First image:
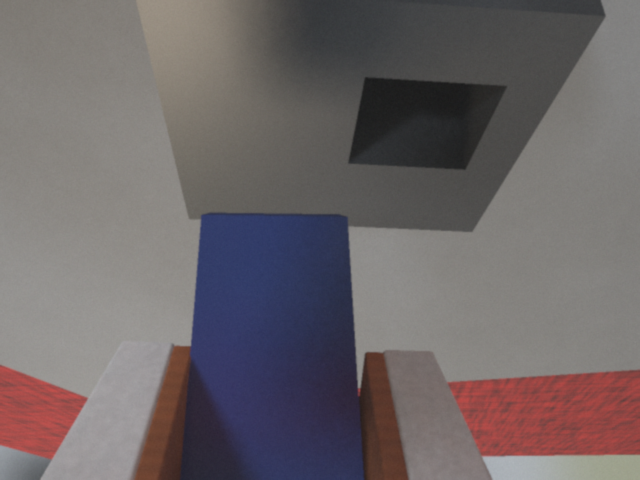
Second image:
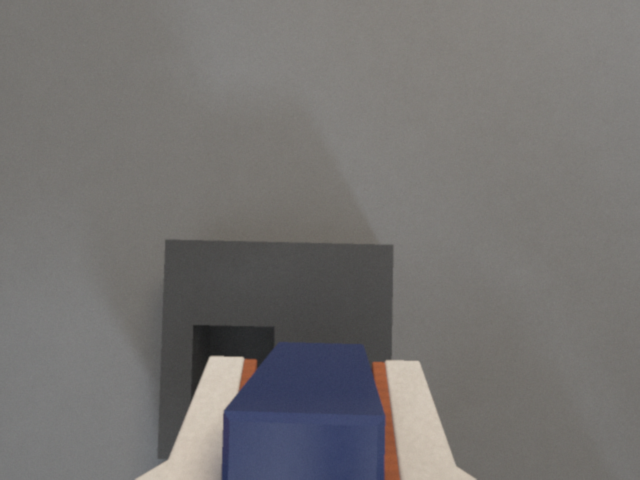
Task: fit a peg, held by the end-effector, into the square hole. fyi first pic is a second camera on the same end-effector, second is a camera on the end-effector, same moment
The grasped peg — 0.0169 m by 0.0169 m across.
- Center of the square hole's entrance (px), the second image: (232, 366)
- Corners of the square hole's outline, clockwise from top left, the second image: (193, 324), (274, 326), (272, 409), (190, 407)
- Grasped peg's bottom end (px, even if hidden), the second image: (320, 384)
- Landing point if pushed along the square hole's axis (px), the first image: (281, 121)
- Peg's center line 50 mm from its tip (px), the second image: (305, 473)
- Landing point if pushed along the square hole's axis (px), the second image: (319, 367)
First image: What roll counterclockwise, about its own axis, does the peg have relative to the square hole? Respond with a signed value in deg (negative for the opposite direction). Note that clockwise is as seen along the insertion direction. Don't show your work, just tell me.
0.0
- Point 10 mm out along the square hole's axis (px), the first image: (425, 184)
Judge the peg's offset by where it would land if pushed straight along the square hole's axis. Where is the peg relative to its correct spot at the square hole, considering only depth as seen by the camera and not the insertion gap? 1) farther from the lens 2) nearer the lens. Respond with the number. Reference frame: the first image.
2
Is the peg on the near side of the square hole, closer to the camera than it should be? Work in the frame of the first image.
Yes
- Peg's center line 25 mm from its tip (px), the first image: (273, 447)
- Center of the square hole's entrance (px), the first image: (420, 128)
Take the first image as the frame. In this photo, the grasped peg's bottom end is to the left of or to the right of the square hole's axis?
Left
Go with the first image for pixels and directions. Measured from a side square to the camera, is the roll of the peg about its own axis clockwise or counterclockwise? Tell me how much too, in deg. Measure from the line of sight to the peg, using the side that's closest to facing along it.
Clockwise, 0.1 deg
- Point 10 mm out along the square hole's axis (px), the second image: (226, 374)
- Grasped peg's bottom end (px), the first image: (274, 243)
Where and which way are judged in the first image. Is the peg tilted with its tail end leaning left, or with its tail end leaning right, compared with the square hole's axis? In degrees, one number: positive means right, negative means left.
2.3
